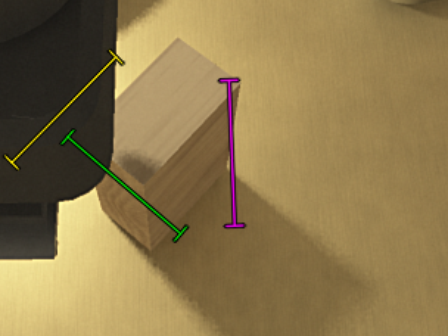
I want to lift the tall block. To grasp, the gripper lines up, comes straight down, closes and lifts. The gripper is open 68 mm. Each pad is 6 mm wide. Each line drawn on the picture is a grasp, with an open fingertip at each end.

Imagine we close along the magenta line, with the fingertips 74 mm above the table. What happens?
It slips out as the fingers close.
